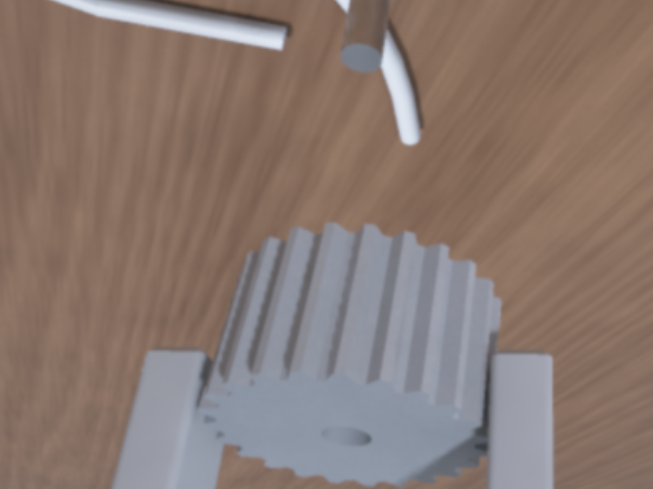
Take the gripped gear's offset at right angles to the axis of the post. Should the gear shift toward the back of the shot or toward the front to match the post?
Toward the front
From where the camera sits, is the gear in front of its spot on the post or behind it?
behind
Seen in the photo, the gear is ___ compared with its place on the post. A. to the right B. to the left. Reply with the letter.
A
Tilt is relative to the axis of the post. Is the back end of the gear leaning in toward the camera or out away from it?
toward
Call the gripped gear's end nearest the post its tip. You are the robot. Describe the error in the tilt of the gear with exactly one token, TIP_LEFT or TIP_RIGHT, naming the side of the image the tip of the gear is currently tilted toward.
TIP_RIGHT
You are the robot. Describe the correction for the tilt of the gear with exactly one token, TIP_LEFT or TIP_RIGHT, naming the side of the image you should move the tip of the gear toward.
TIP_LEFT
